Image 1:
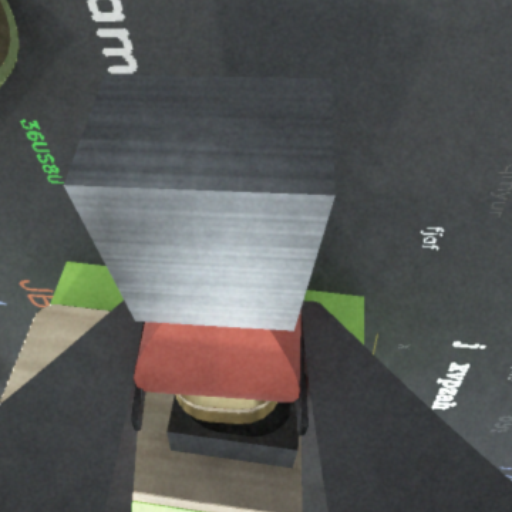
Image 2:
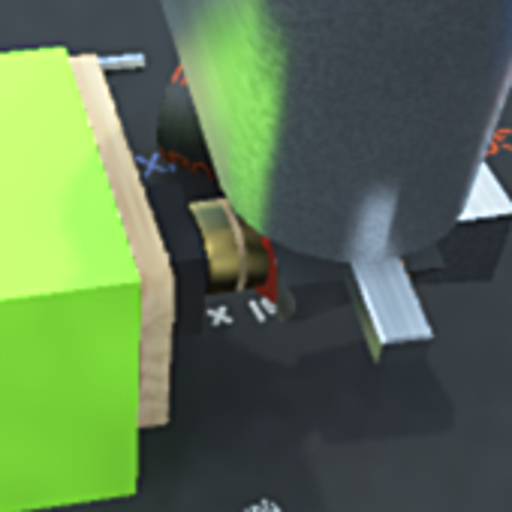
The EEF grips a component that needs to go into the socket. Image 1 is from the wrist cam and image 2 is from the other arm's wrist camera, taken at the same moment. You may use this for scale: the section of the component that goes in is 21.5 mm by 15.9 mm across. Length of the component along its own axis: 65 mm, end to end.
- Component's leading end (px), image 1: (227,387)
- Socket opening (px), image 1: (238,393)
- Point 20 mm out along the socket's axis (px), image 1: (240,345)
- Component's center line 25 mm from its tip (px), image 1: (222,322)
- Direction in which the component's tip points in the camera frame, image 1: [0.04, 0.60, 0.80]
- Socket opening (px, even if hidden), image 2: (190,257)
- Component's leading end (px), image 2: (195,250)
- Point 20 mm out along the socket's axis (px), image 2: (280,246)
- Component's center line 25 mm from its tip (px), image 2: (306,233)
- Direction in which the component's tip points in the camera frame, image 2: [-0.97, 0.18, -0.15]
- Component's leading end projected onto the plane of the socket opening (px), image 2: (187,251)
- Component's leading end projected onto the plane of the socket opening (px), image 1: (227,391)
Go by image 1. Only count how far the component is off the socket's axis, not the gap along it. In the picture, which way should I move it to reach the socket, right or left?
right
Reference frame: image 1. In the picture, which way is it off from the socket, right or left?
left
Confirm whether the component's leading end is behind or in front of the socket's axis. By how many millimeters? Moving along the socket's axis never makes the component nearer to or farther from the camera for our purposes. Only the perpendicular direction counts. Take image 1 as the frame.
0 mm
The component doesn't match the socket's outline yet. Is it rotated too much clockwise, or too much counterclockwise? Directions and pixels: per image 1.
It's rotated too much counterclockwise.
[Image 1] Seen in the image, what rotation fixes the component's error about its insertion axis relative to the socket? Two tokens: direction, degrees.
clockwise 3
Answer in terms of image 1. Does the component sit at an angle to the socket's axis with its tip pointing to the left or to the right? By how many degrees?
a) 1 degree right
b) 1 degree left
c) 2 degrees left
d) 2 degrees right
d
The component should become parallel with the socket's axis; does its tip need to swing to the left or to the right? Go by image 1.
Left
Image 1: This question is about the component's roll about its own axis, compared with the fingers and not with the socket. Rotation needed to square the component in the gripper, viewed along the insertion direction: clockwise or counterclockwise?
Counterclockwise
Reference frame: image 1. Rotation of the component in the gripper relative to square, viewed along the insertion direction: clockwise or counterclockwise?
Clockwise
